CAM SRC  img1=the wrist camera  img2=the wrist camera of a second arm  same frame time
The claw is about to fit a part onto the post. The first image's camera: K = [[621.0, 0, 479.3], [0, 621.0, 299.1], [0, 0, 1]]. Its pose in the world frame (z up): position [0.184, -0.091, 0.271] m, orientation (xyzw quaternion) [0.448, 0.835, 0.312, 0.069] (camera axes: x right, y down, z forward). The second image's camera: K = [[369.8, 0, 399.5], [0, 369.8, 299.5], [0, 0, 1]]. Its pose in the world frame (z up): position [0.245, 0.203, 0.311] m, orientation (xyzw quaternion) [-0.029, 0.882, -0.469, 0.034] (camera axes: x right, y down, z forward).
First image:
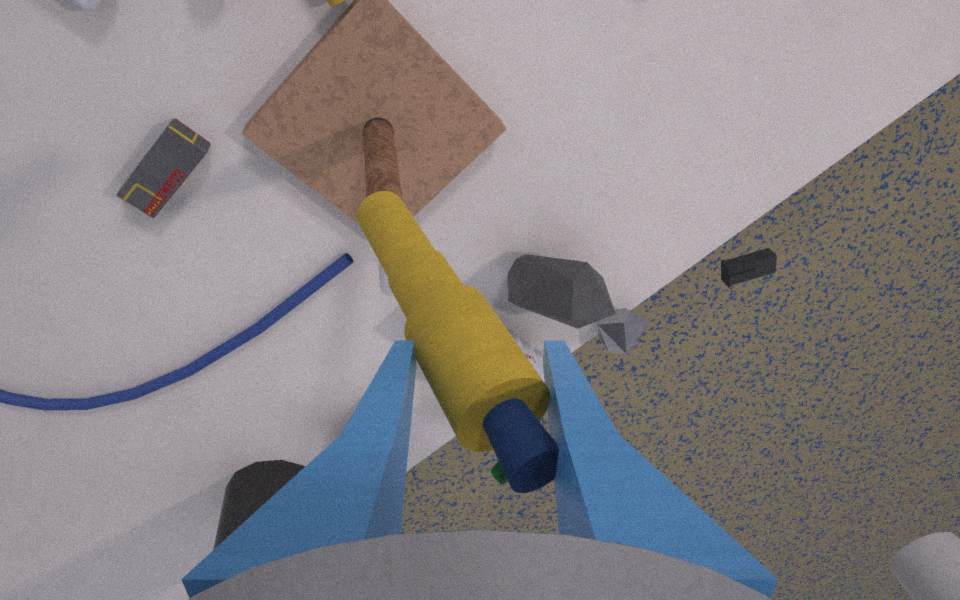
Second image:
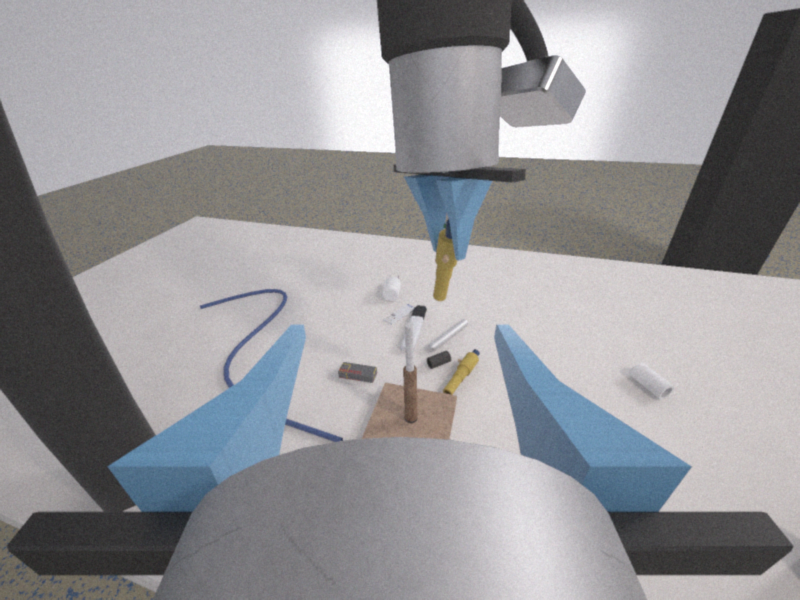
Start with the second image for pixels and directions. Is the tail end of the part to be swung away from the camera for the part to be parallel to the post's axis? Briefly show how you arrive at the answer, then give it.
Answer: If it were straight, the part would be seen about 57° from end-on
It's seen about 42° from end-on
Its tail end leans 57 - 42 = 15° towards the camera, so its leading end points away from the camera
Answer: Yes
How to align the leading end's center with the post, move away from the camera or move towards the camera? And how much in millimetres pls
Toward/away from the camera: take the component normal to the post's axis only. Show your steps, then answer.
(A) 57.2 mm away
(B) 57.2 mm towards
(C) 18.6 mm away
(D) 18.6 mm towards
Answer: The second image: leading end at (439, 296), post at (408, 324)
The first image: leading end at (380, 212), post at (392, 285)
Let g be the gap along the axis, d the offset away from the second image's camera, and s the offset to the right in the second image
s ≈ 24.8 mm
In the second image it looks 22.5 mm out along the axis: 0.79 g + 0.61 d - 0.03 s = 22.5
In the first image it looks -17.0 mm out along the axis: 0.57 g - 0.47 d - 0.68 s = -17.0
Solving: g = 15.1 mm, d = 18.6 mm
Answer: D
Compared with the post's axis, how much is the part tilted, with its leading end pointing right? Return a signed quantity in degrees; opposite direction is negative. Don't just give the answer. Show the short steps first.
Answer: Leading end at (439, 296)
50 mm back along its center line: (448, 250)
If it were straight, that would be at (441, 240)
The difference has a component of 6.0 px right
At about 1.37 px/mm, that's 6.0 / 1.37 = 4.4 mm
Its tail end leans asin(4.4 / 50) = 5° that way, so its leading end points left
Answer: -5
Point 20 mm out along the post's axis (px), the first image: (396, 330)
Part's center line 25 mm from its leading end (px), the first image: (418, 274)
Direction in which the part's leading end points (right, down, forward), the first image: [-0.42, -0.60, 0.69]
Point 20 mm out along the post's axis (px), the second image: (408, 304)
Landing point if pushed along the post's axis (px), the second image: (439, 311)
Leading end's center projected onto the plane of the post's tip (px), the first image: (378, 183)
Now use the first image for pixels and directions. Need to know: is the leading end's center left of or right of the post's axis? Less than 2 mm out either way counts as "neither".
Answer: neither
